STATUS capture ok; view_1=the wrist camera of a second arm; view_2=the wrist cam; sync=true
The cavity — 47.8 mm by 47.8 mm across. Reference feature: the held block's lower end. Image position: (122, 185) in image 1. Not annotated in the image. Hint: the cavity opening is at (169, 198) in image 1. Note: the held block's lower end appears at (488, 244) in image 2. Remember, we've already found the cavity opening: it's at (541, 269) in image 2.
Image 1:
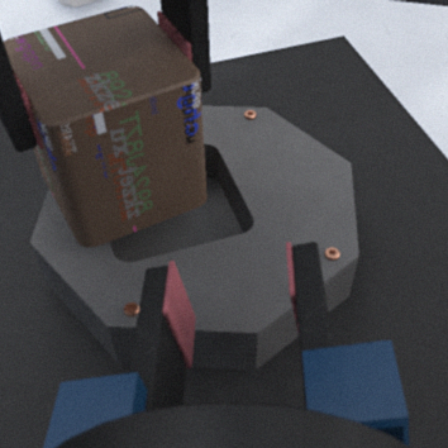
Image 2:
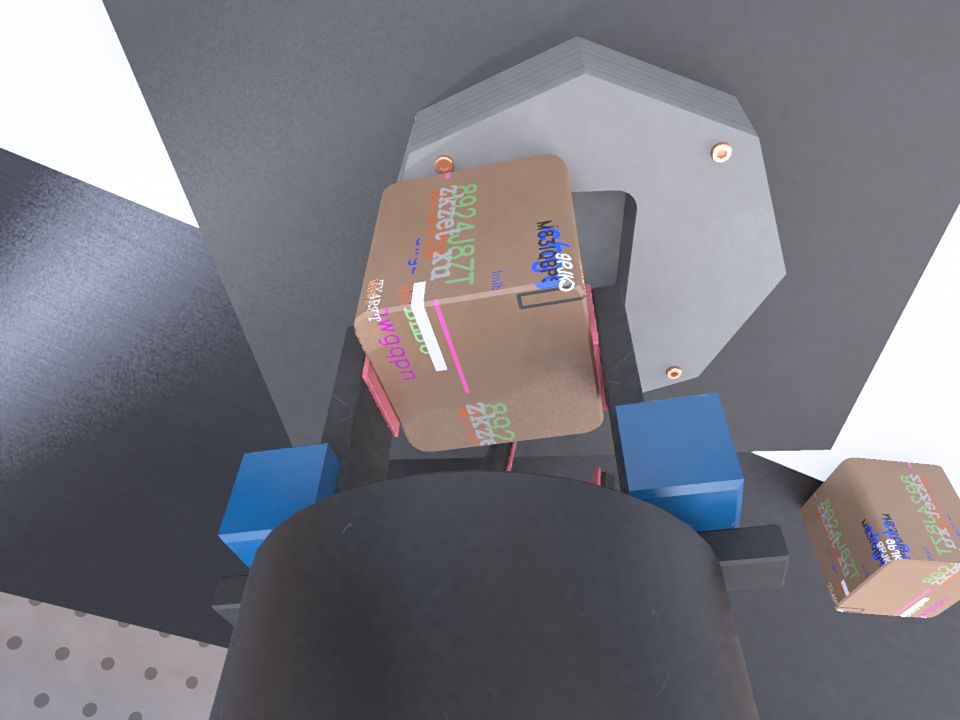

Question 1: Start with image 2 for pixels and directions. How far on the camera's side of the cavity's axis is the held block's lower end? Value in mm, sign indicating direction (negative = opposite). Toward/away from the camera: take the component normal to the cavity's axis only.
10.2

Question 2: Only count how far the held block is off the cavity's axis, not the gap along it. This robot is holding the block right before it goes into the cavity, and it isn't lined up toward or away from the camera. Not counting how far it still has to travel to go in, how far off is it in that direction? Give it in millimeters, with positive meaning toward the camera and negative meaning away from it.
+10.2 mm

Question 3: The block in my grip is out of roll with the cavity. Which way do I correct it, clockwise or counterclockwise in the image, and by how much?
Clockwise, by 9.3°.
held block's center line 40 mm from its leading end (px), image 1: (101, 83)
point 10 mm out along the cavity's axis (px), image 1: (167, 176)
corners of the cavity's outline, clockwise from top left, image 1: (88, 169), (214, 141), (259, 229), (117, 266)
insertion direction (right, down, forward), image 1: [0.01, 0.59, 0.81]
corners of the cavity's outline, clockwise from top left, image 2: (446, 197), (639, 189), (621, 330), (461, 335)
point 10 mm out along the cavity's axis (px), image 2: (543, 293)
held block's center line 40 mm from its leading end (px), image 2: (487, 352)
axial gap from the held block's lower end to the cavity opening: 1.6 mm
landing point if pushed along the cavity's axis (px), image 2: (488, 241)
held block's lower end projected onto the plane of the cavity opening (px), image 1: (123, 188)

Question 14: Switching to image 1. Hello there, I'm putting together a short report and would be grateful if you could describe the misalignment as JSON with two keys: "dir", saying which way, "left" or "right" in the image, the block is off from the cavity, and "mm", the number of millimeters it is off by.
{"dir": "left", "mm": 15.3}

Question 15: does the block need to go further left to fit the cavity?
no
